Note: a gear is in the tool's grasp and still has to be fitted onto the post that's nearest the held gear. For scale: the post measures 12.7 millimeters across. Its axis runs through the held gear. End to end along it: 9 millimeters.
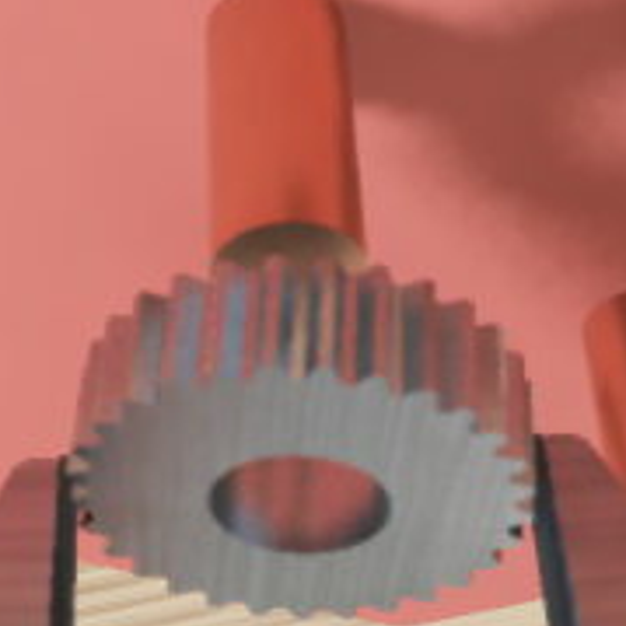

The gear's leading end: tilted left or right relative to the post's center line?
right

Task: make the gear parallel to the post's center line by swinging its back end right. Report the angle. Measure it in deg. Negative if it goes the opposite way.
5

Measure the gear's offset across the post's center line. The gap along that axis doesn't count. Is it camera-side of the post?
Yes.
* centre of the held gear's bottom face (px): (306, 400)
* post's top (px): (288, 273)
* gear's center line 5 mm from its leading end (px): (302, 456)
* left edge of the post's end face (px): (209, 278)
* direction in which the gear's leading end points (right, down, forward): [0.09, -0.72, 0.68]
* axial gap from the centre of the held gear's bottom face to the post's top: 12.9 mm
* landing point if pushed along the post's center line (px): (298, 268)
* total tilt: 5 degrees
